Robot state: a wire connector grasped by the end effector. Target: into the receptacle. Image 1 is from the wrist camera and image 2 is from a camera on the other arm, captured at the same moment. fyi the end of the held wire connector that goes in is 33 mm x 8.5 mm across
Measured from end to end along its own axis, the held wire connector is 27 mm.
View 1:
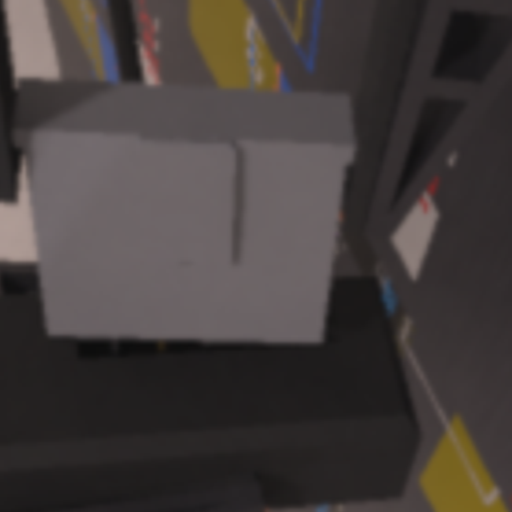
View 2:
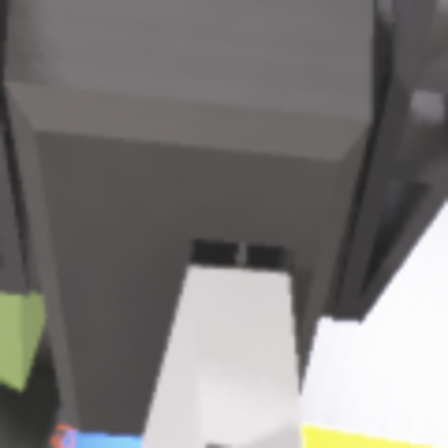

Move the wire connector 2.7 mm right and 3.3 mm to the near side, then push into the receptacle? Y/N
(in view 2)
No. That move goes the wrong way. Tilt the wire connector's tail end 6 deg left, pivoting on its leading end. Turn it 8 deg counterclockwise, as seen from its tail end. Shift the wire connector 2.7 mm right and 3.3 mm to the far side. Then slide it straight in.
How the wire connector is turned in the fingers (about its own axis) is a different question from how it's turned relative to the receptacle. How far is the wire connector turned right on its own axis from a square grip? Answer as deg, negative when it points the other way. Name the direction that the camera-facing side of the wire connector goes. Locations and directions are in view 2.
-1
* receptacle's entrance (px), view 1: [207, 322]
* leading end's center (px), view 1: [186, 317]
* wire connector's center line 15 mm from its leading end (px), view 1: [186, 211]
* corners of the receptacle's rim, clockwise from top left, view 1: [71, 303], [328, 288], [342, 342], [78, 359]
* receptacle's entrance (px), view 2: [232, 345]
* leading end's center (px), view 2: [205, 366]
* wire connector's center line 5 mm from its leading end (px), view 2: [209, 414]
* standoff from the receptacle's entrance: 4.3 mm
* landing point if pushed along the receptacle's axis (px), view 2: [206, 326]
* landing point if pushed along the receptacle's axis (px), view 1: [185, 341]
